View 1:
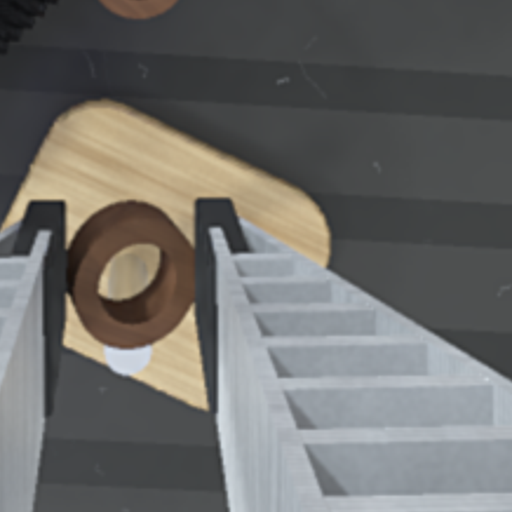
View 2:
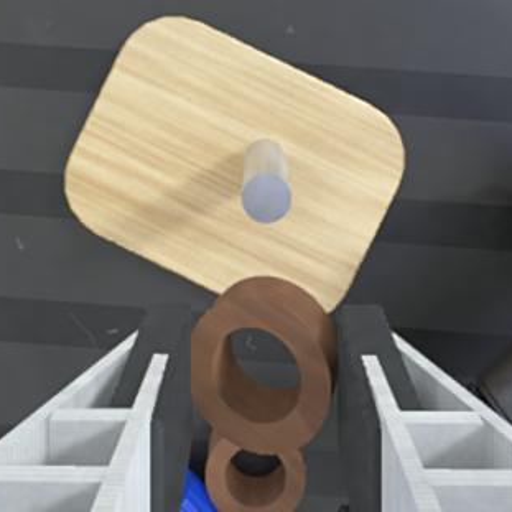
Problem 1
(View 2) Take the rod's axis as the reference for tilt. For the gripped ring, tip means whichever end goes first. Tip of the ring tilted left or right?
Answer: Right
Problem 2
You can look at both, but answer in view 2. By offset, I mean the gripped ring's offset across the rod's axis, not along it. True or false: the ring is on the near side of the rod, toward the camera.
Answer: False
